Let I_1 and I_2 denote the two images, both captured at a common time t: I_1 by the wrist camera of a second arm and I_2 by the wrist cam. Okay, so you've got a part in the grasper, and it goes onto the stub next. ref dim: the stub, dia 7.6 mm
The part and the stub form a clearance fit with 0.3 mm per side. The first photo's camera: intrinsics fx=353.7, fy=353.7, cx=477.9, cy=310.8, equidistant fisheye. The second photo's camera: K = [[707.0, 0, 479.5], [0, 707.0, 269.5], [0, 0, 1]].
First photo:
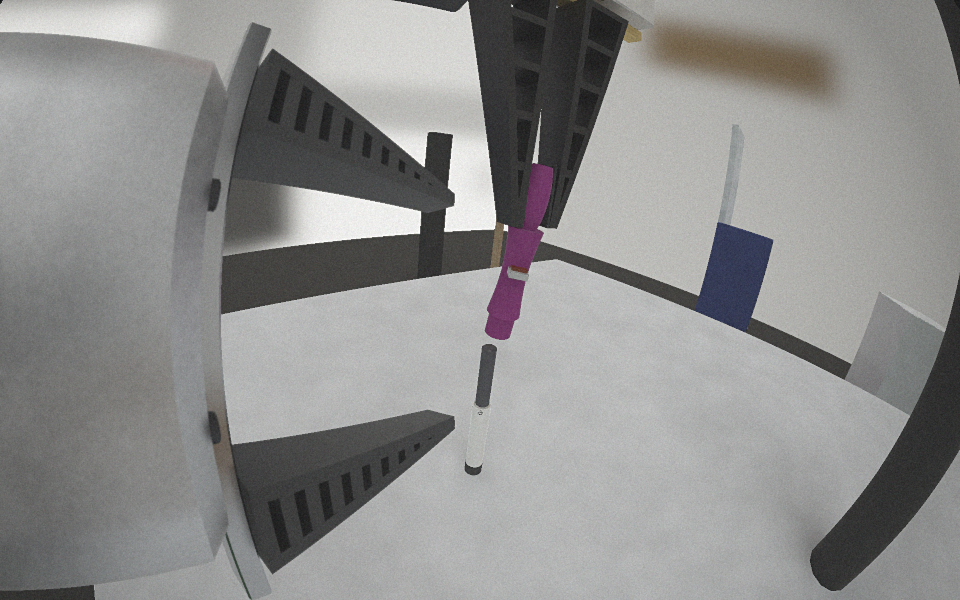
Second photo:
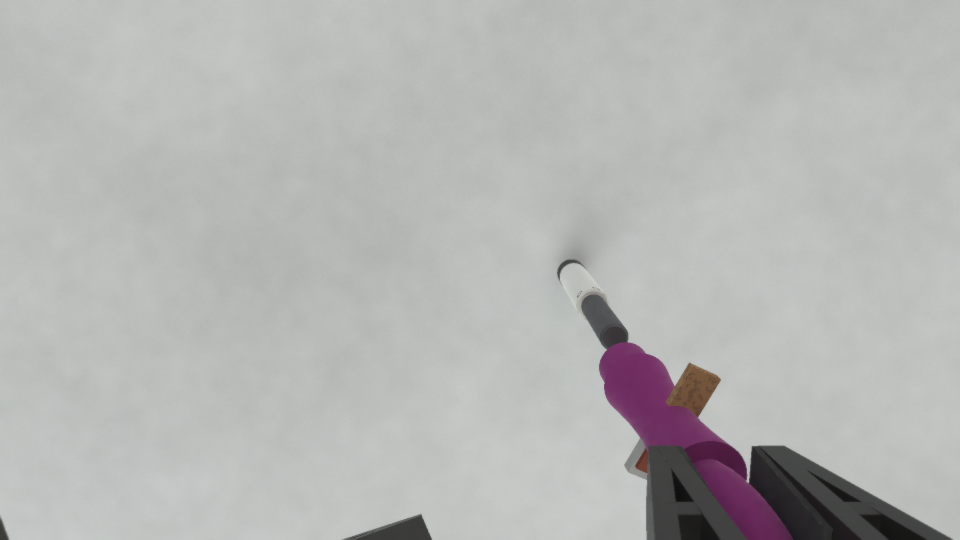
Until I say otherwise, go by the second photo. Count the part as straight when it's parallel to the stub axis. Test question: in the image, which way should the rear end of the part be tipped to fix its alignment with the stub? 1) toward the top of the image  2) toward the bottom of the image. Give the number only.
1

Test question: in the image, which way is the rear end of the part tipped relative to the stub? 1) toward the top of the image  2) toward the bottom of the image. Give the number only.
2

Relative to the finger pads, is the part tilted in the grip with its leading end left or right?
left

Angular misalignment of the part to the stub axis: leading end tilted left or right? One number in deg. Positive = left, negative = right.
+5

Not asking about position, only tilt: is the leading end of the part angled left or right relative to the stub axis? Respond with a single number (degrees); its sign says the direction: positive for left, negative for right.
+5

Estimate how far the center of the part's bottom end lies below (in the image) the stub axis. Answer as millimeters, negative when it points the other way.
+4.3
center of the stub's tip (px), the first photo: [489, 346]
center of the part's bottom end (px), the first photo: [497, 333]
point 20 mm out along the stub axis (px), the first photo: [494, 309]
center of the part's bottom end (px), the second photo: [623, 365]
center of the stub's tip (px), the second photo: [614, 337]
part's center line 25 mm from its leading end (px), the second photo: [656, 411]
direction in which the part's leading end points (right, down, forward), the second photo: [-0.09, -0.27, 0.96]
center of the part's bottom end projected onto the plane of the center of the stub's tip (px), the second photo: [616, 353]
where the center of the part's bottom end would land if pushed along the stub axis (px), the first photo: [494, 350]

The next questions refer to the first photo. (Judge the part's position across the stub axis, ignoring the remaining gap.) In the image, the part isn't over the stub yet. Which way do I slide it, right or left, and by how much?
Left, 2.8 mm

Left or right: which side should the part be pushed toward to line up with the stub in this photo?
left
